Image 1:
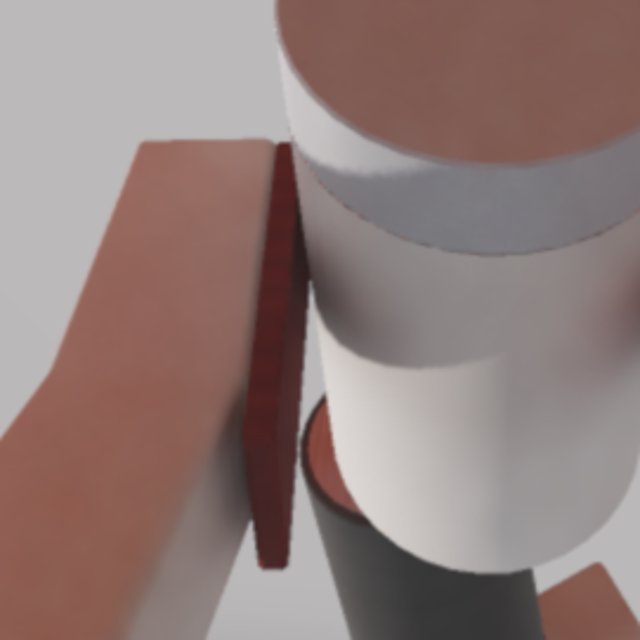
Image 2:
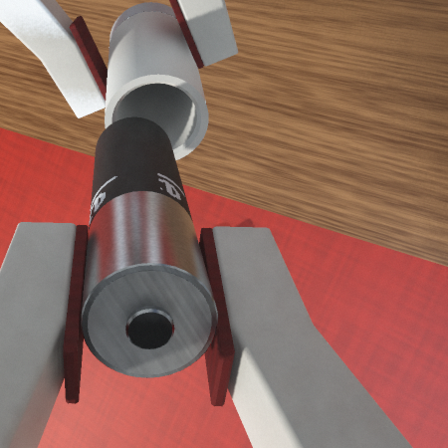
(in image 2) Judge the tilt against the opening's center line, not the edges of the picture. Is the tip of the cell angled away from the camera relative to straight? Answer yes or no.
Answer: yes
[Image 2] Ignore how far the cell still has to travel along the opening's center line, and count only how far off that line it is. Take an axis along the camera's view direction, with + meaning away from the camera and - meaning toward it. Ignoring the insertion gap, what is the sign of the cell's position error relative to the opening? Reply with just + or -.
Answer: +
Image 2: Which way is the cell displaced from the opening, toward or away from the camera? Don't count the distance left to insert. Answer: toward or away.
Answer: away
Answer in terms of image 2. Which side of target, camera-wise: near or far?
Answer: Far.
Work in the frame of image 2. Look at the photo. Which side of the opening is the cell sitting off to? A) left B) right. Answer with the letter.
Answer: A
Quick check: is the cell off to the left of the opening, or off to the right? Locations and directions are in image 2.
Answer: It's off to the left.
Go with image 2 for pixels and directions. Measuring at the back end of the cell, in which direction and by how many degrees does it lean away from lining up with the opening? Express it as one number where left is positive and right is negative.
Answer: -2°
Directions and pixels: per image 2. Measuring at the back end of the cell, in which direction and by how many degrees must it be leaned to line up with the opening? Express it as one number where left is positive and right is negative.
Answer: +2°
